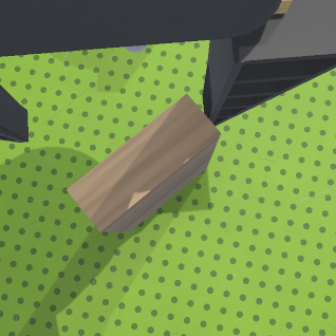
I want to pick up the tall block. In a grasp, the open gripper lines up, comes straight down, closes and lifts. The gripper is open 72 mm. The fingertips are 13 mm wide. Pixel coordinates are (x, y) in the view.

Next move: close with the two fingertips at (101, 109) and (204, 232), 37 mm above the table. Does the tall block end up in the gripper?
Yes
